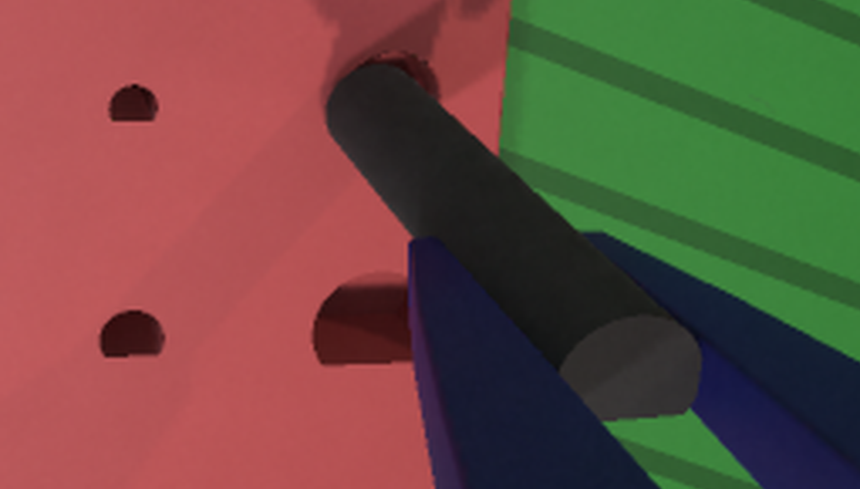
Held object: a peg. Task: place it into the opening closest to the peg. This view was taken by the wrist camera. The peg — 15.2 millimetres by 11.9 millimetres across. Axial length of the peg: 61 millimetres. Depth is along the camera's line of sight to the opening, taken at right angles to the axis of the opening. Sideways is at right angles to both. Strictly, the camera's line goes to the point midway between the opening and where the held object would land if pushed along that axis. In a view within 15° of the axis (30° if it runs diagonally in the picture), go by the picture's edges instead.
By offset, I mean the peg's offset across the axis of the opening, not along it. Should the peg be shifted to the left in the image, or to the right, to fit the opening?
It should be shifted to the right.

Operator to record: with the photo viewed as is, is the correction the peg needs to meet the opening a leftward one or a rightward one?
Rightward

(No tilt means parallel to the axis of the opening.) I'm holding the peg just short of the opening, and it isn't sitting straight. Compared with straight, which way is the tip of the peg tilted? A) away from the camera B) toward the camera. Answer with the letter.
B

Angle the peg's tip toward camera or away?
away
